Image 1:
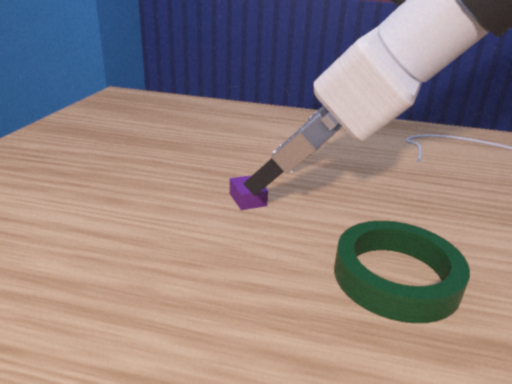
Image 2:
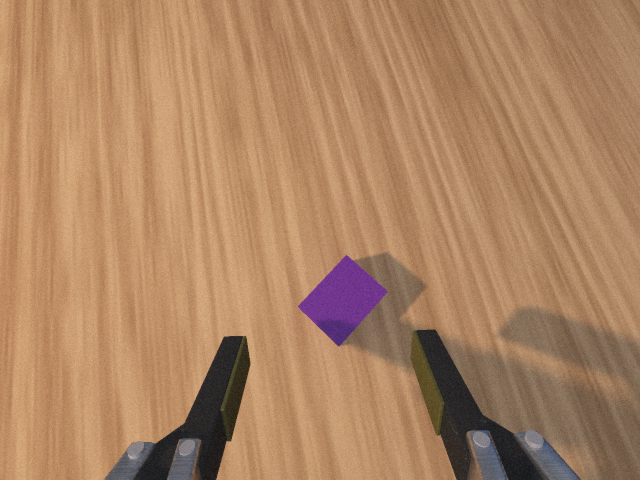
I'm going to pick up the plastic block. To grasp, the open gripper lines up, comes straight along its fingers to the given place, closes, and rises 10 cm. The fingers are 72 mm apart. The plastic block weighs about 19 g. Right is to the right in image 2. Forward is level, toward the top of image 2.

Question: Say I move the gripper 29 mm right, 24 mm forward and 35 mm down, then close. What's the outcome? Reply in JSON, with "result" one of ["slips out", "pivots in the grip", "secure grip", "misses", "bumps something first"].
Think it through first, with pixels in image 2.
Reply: Open fingertips: [316, 303] and [446, 299]
Their height above the table: 9 mm
Way in: a finger hits the plastic block at [315, 323].
Answer: {"result": "bumps something first"}

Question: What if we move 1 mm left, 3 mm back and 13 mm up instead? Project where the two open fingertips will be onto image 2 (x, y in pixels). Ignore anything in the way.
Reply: [239, 359] and [418, 353]
